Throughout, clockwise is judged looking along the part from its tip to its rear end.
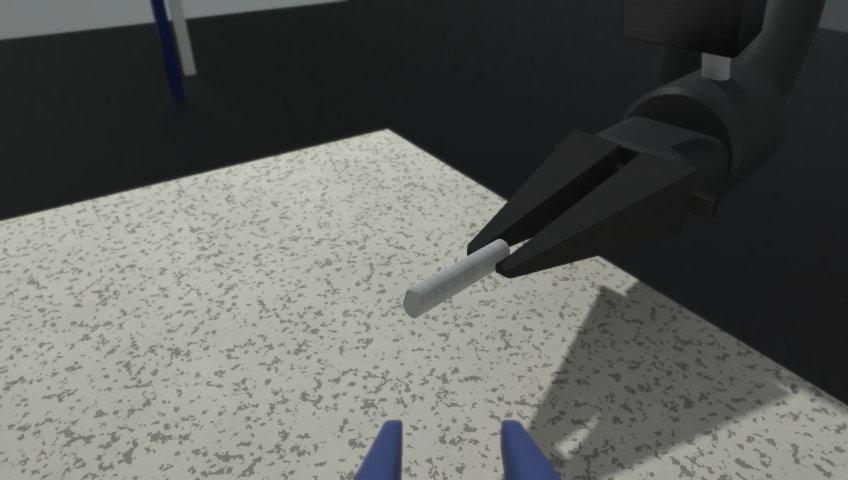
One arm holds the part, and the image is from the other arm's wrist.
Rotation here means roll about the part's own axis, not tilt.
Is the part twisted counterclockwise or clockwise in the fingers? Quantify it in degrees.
Clockwise, 18.4°
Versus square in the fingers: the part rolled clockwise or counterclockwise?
Clockwise
